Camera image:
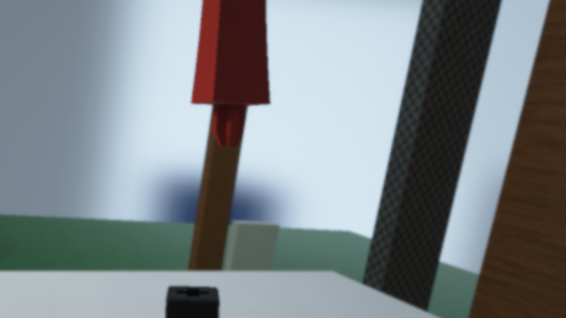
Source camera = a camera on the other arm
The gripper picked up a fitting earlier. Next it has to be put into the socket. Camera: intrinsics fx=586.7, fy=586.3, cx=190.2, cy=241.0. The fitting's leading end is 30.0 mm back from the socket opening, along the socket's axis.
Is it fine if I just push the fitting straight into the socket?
No. Twist the fitting 21 deg clockwise, as seen from its back end. Shift the fitting 6.0 mm left and 1.3 mm to the far side. Then slide it straight in.

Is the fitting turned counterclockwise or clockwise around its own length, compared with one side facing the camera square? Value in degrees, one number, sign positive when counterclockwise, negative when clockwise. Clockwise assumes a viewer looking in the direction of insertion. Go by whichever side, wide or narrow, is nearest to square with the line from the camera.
24
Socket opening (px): (192,292)
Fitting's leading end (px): (227,146)
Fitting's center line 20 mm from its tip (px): (231,39)
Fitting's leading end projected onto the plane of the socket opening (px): (221,295)
